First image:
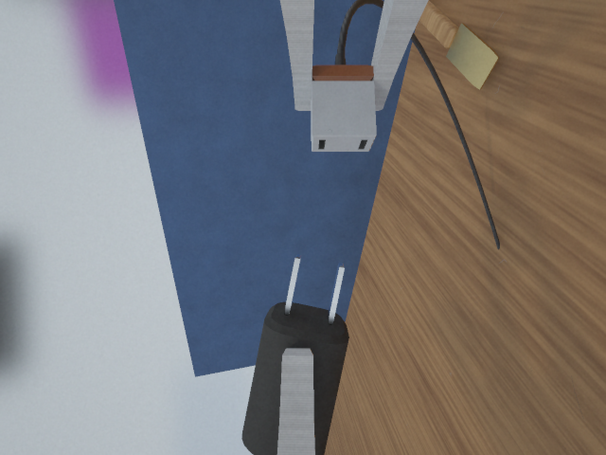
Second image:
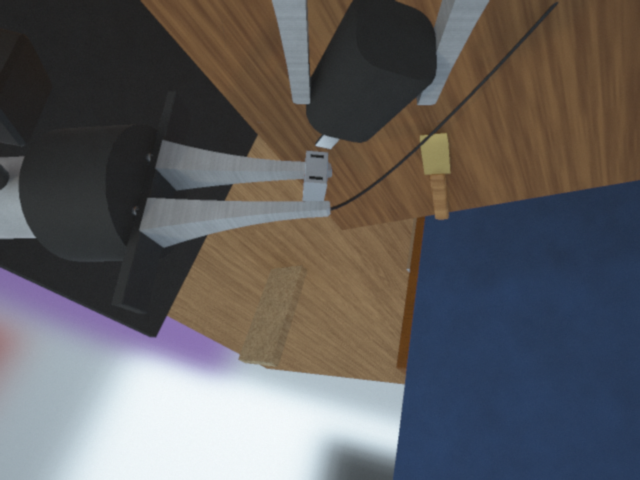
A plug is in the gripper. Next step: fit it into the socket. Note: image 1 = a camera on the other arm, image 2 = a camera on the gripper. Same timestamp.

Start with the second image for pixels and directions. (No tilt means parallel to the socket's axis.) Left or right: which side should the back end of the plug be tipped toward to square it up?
Left

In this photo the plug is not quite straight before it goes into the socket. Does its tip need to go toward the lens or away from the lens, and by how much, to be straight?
Toward the lens, 10°

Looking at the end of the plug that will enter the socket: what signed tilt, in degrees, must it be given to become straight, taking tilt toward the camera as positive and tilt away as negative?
10°

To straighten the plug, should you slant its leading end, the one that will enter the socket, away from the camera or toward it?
toward

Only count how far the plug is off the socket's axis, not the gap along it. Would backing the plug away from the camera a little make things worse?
No

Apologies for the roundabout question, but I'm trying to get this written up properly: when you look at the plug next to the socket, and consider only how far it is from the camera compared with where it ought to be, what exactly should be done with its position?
Move it farther from the camera

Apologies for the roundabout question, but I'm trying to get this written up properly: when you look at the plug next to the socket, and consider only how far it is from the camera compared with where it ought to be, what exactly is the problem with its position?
It's too close to the camera
